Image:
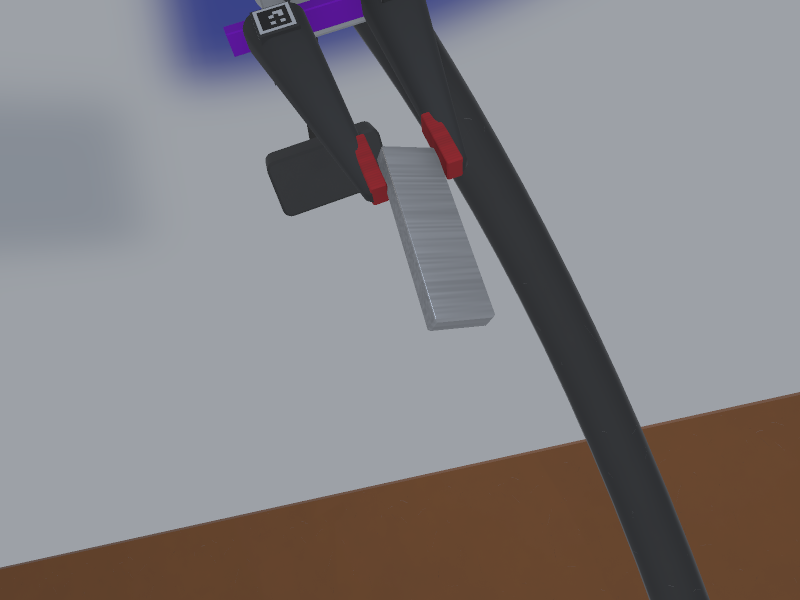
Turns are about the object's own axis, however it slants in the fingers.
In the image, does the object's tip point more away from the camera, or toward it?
Toward
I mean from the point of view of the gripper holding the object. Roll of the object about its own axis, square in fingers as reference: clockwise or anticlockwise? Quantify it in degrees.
Anticlockwise, 21.8°
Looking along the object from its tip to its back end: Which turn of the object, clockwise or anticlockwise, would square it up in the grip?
Anticlockwise
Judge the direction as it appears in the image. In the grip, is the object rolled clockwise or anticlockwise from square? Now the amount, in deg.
Clockwise, 21.8°
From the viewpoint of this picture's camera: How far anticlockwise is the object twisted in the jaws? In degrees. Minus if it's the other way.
-21.8
